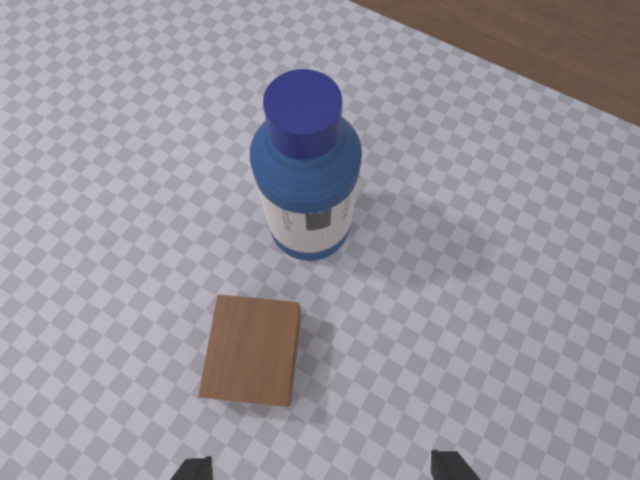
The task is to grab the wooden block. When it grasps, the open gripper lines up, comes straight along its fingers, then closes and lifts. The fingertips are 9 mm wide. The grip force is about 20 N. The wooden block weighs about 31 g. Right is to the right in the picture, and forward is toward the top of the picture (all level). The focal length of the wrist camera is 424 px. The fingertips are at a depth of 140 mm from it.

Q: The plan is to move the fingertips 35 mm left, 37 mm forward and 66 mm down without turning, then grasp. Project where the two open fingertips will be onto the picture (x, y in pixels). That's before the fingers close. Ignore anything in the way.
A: (181, 365) and (323, 361)

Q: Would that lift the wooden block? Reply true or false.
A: true

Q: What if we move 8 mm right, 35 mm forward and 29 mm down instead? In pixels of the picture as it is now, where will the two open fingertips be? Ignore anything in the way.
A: (255, 364) and (425, 360)

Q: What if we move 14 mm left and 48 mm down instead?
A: (207, 450) and (372, 445)

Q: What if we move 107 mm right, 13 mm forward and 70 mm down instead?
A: (465, 417) and (609, 413)

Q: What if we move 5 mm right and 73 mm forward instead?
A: (241, 257) and (424, 253)

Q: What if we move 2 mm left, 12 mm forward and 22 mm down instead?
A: (224, 424) and (409, 419)

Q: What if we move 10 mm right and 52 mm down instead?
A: (263, 449) and (424, 444)

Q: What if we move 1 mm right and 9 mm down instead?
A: (221, 463) and (426, 457)
